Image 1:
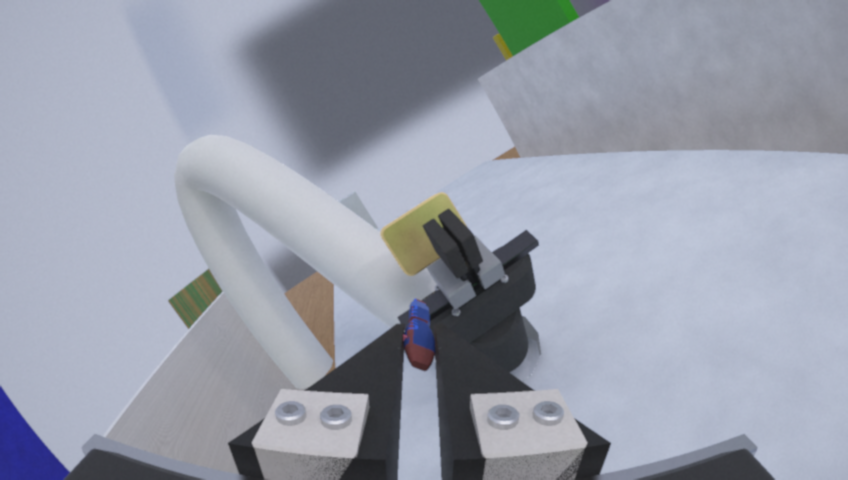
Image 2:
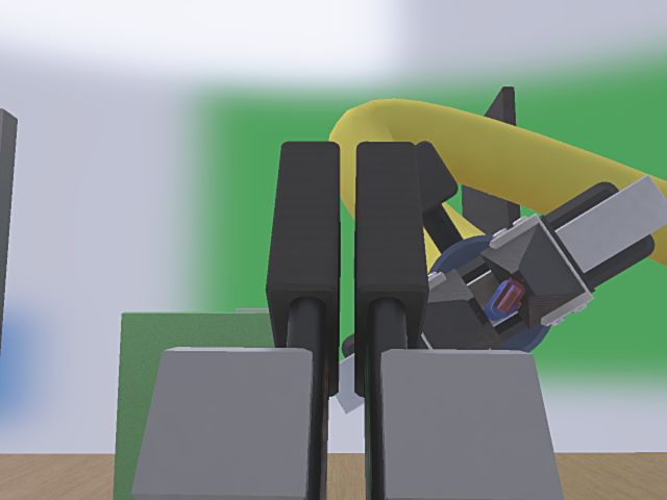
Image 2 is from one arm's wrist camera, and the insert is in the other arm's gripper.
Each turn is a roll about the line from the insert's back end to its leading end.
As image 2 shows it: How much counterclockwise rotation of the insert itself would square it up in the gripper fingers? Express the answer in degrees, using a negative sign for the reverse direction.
-24
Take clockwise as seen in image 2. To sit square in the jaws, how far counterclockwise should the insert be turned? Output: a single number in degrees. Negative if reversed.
-24
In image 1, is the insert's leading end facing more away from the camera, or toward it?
away
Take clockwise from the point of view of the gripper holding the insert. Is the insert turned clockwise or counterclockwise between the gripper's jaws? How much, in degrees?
24 deg clockwise
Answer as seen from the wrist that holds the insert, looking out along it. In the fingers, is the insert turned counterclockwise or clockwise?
clockwise
